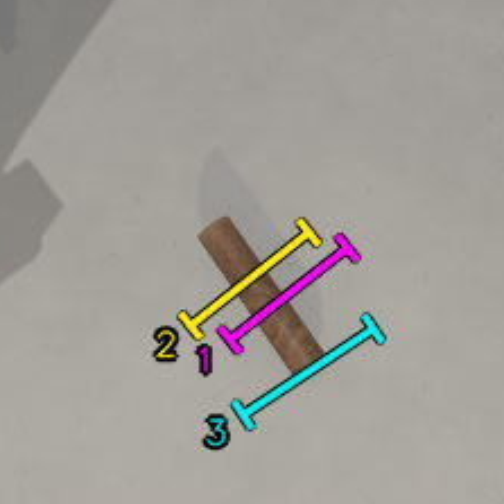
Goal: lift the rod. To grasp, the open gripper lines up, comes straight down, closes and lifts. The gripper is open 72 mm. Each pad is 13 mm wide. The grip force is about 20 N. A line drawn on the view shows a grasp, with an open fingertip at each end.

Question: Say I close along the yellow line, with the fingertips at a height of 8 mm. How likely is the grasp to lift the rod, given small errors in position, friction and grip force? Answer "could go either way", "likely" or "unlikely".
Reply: likely
